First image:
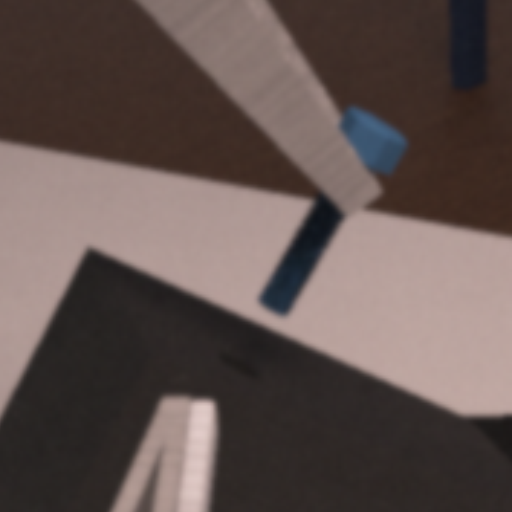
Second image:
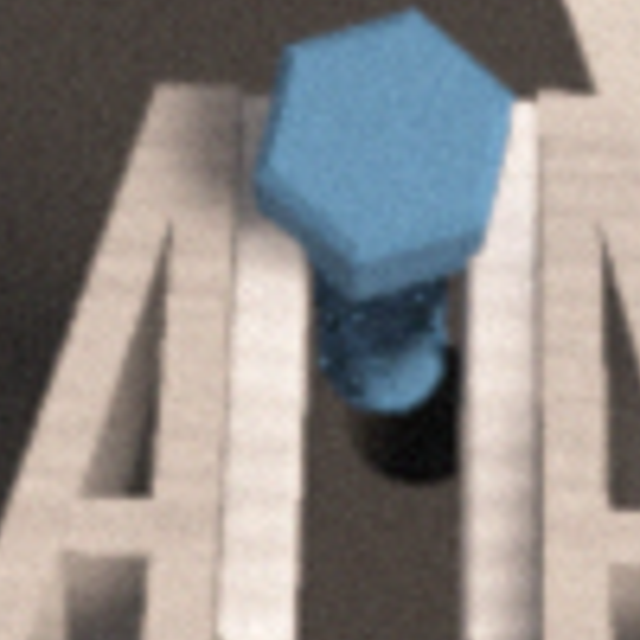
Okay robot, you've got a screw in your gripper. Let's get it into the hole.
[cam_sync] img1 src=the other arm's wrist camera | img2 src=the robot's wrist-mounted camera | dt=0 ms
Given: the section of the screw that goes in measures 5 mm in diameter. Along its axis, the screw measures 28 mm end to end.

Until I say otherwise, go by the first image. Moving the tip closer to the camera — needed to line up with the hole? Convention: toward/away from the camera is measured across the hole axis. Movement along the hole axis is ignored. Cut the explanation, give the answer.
Yes
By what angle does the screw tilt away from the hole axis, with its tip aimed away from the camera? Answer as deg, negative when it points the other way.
5
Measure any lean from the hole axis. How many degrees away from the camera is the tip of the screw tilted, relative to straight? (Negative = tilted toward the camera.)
5°
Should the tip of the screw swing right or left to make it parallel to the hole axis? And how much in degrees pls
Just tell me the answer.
Right, 1°
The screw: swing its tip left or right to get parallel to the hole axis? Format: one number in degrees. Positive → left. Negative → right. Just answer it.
-1
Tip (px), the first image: x=272, y=307
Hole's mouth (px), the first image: x=238, y=365
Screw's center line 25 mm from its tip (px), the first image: x=366, y=145
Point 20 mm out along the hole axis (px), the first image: x=311, y=236
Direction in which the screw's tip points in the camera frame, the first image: [-0.51, 0.80, 0.31]
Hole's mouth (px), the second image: x=421, y=412
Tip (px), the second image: x=380, y=352
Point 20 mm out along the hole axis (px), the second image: x=377, y=282
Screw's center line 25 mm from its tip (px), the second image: x=383, y=160
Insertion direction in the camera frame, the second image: [0.07, 0.27, 0.96]
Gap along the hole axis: 9.0 mm
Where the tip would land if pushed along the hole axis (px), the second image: x=399, y=407
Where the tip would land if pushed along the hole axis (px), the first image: x=240, y=364
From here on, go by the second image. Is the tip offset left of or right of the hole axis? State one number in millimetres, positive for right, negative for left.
-0.9
